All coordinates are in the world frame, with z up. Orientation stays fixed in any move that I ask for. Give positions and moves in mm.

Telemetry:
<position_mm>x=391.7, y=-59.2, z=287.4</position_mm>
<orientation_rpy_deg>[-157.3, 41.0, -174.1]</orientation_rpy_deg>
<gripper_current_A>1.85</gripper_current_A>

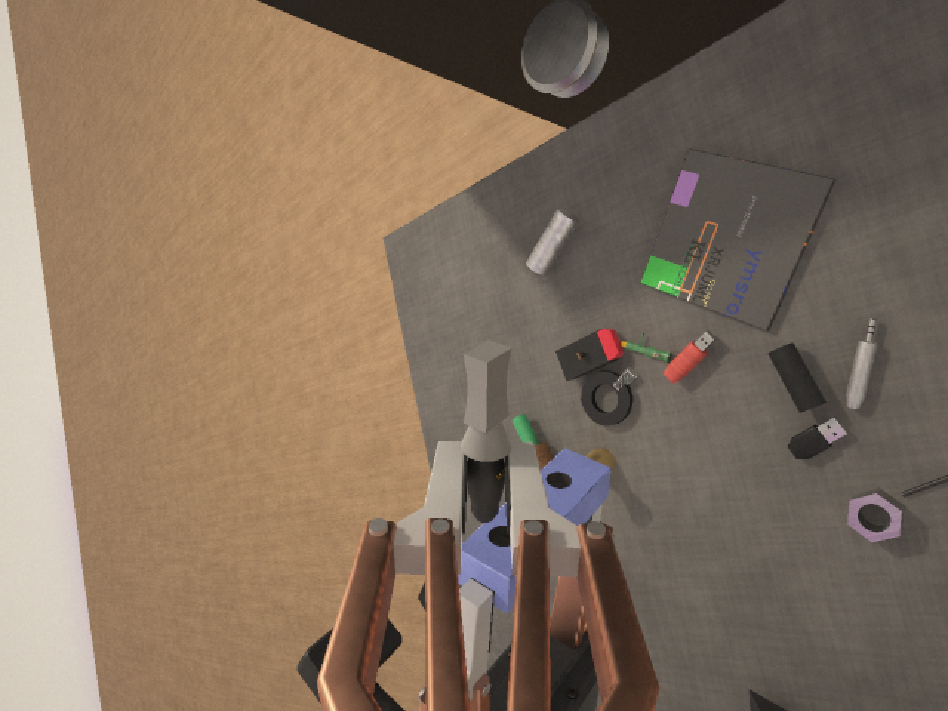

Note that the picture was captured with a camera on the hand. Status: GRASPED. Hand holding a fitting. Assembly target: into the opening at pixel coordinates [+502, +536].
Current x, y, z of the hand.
x=391.7, y=-59.2, z=287.4

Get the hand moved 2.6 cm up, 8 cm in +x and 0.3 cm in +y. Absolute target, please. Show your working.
Now at x=391.7, y=-59.2, z=287.4
Move by x=80.0, y=3.0, z=26.0
x: 391.7 + 80.0 = 471.7
y: -59.2 + 3.0 = -56.2
z: 287.4 + 26.0 = 313.4
=> x=471.7, y=-56.2, z=313.4
